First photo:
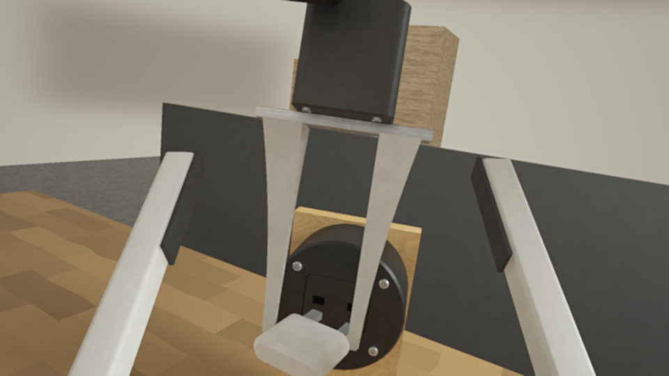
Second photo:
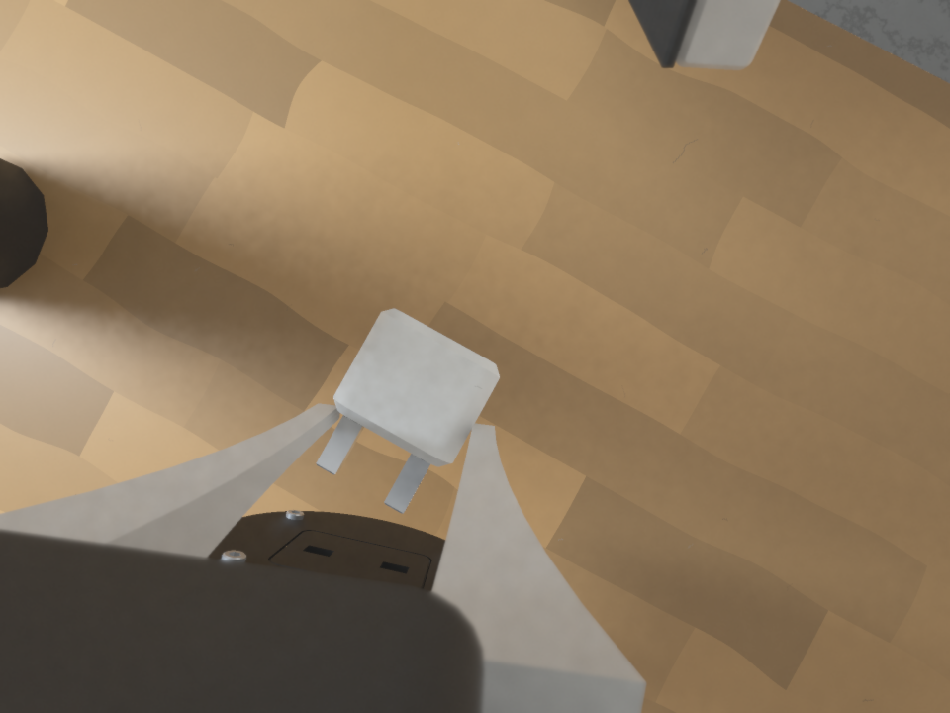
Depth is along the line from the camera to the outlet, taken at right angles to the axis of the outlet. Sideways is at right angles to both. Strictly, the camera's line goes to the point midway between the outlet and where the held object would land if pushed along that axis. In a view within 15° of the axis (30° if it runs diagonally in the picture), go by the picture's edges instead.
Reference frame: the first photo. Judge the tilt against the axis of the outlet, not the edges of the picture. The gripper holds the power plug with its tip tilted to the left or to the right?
The tip is tilted to the right.
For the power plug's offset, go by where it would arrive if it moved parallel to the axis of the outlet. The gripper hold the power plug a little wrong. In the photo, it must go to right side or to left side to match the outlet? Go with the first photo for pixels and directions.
Left side
